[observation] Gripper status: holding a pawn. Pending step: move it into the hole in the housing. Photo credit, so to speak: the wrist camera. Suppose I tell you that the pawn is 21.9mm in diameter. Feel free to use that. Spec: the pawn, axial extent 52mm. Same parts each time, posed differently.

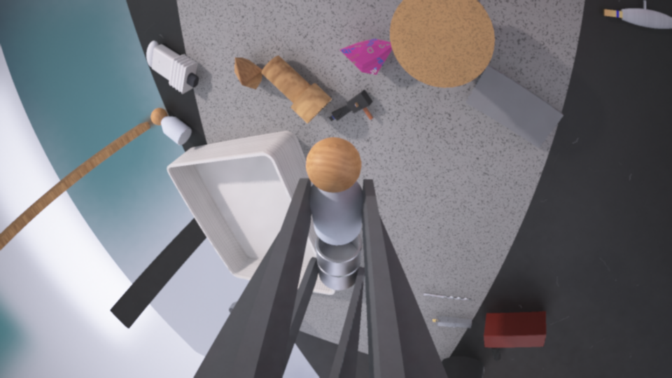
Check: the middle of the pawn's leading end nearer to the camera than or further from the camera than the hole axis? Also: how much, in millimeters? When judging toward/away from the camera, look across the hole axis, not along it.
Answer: Nearer, 9.3 mm

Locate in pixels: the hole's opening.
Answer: [338, 242]

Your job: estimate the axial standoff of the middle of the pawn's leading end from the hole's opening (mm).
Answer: 28.4 mm

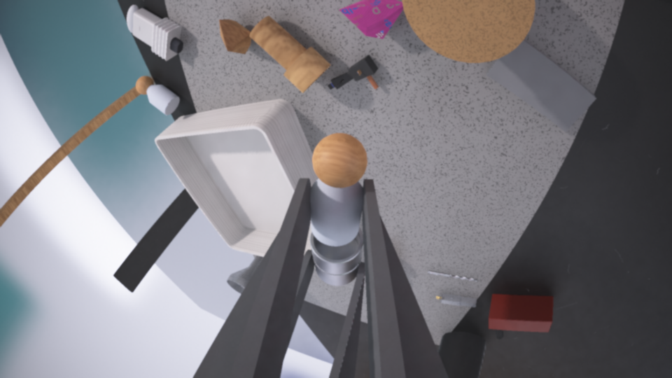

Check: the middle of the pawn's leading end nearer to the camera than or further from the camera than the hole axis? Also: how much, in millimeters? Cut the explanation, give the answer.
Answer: Further, 1.8 mm

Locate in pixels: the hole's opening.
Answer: [336, 238]

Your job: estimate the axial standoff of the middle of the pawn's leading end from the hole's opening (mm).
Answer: 9.2 mm
